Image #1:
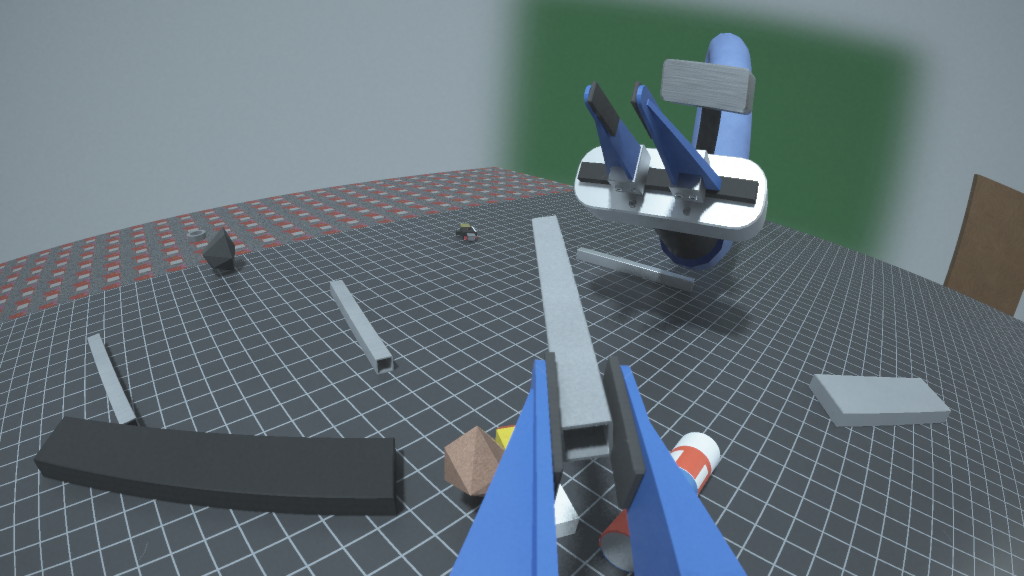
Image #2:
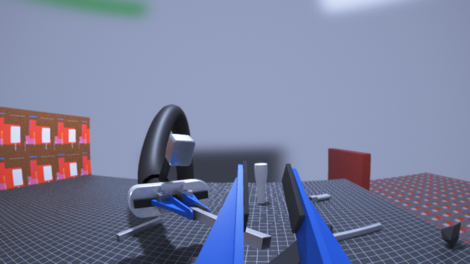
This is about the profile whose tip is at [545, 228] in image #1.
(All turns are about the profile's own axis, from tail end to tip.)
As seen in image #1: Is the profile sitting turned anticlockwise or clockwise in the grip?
Anticlockwise
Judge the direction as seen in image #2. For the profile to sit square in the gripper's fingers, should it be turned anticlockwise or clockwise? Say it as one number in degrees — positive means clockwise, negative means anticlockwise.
-12.6
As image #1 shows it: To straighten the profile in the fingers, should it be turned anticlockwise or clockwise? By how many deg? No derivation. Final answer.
Clockwise, 12.6°
